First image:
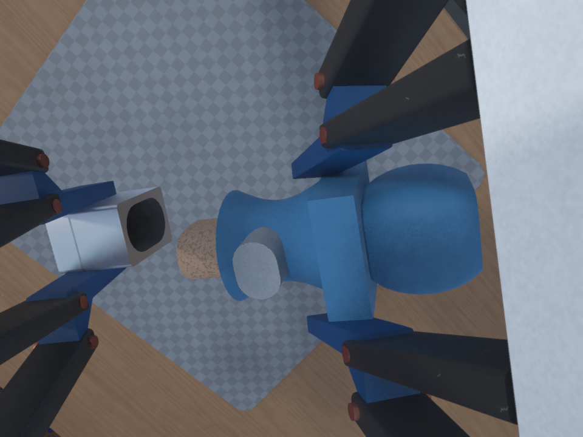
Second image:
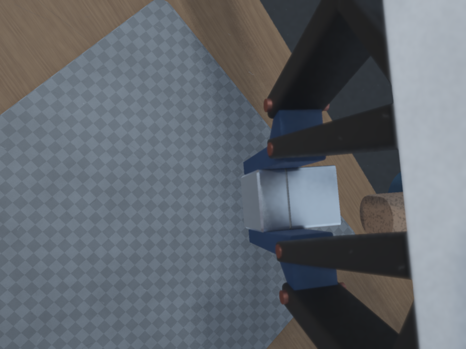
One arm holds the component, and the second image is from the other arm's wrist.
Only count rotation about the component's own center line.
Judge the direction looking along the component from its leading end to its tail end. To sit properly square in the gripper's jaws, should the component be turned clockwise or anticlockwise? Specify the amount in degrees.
Anticlockwise, 20°
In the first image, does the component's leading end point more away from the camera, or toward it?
Away
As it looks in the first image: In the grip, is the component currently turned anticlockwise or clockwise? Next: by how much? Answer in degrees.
Anticlockwise, 20°
